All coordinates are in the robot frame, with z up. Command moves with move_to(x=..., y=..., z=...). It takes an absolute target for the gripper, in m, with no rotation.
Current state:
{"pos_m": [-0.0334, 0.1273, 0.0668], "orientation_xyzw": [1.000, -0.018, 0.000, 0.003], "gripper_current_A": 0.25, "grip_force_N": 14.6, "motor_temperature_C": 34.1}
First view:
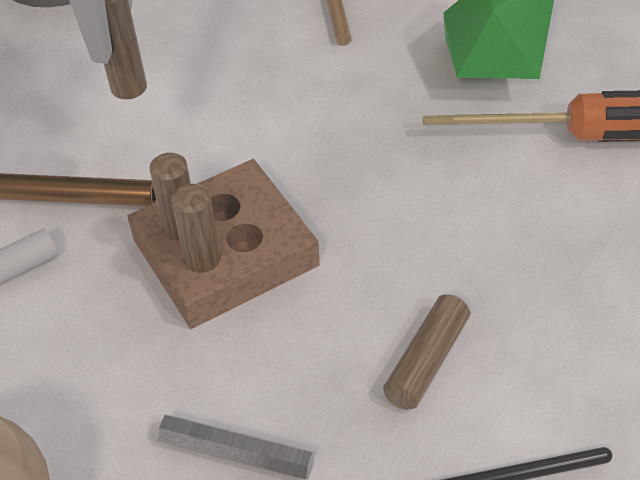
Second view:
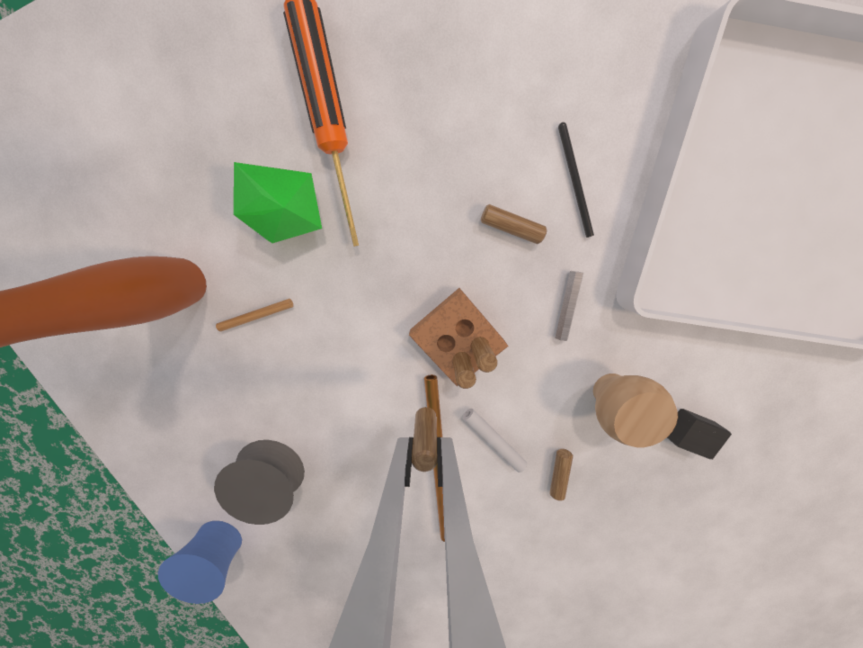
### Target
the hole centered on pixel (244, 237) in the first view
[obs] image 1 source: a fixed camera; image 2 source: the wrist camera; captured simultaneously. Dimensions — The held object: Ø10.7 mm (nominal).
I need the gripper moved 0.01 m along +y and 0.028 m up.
move_to(x=-0.0334, y=0.1373, z=0.0948)

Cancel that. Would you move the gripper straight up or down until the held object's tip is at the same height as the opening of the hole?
move_to(x=-0.0334, y=0.1273, z=0.0326)
